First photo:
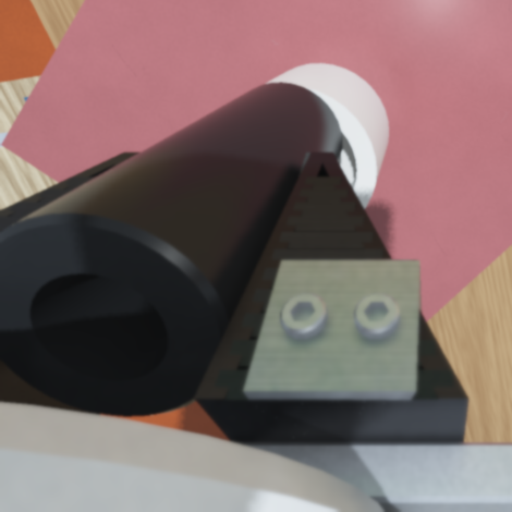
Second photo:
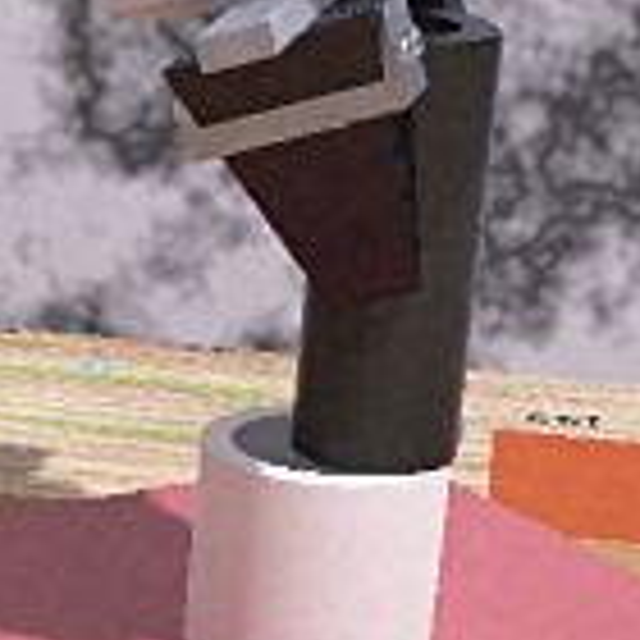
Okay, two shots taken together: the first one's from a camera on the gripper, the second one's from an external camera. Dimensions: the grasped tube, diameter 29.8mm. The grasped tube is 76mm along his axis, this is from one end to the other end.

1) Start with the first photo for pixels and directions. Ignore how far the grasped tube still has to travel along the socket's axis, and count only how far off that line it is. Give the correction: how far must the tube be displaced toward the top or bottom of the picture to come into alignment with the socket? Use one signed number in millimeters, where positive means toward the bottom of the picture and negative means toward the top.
+8 mm

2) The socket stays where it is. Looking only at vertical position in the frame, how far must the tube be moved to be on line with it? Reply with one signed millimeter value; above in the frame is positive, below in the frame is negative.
-8 mm

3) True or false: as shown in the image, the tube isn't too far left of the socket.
False

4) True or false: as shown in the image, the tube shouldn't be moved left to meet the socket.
True
